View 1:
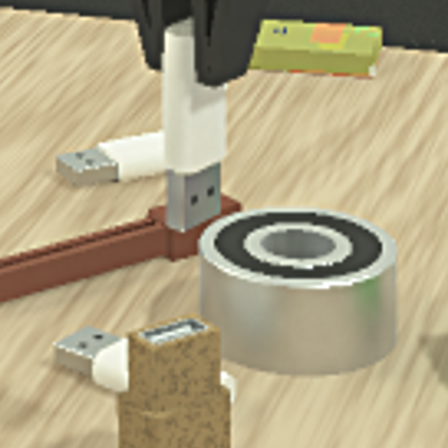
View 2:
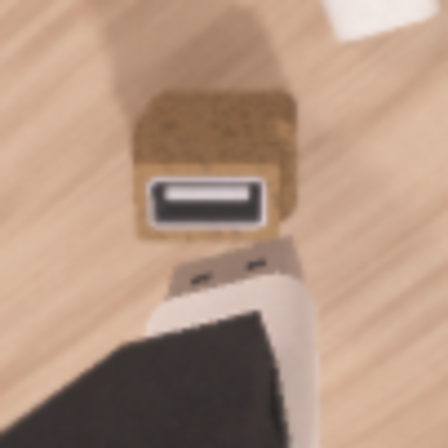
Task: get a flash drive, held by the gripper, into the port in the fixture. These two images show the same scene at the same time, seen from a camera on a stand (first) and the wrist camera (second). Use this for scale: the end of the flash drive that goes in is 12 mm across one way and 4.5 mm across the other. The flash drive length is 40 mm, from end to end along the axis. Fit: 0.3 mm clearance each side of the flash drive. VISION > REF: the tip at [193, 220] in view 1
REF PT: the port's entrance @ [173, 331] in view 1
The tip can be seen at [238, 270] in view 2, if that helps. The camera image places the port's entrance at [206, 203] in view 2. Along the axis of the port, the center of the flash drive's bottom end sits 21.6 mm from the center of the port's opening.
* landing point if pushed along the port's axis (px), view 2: [248, 203]
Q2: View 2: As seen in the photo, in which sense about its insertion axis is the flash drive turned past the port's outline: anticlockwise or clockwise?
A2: anticlockwise
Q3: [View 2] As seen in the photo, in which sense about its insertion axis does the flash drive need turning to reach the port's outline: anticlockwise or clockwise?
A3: clockwise
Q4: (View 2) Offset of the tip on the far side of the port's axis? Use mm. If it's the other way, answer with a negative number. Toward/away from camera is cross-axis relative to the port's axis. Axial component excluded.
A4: -1.0
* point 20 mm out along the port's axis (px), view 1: [173, 233]
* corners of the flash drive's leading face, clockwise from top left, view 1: [165, 226], [202, 207], [220, 214], [183, 232]
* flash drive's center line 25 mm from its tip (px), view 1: [194, 98]
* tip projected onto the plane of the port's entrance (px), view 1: [193, 325]
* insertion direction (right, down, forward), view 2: [0.11, -0.20, 0.97]
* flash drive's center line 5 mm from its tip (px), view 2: [236, 290]
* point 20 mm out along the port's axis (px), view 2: [190, 264]
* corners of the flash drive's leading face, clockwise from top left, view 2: [173, 264], [291, 233], [304, 275], [187, 305]
